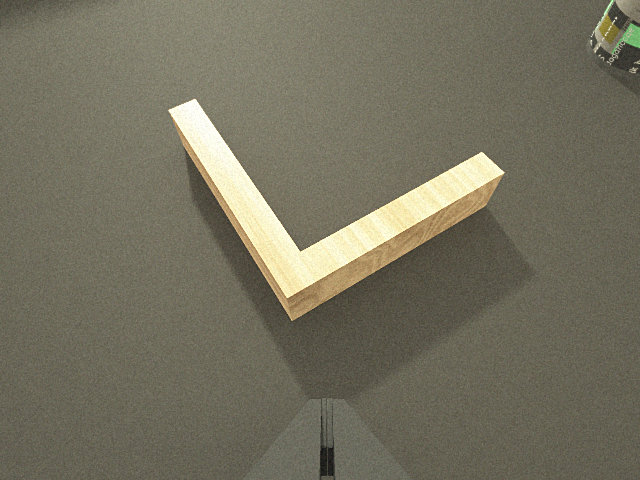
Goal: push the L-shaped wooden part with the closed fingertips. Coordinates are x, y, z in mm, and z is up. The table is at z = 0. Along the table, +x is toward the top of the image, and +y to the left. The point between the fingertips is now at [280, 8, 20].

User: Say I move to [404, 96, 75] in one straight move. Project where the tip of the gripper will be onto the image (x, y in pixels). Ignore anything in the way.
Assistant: [113, 73]

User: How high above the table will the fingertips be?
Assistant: 75 mm

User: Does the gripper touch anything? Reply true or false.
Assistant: false

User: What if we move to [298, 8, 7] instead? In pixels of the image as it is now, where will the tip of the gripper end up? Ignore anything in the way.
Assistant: [327, 369]

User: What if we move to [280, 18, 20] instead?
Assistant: [300, 410]
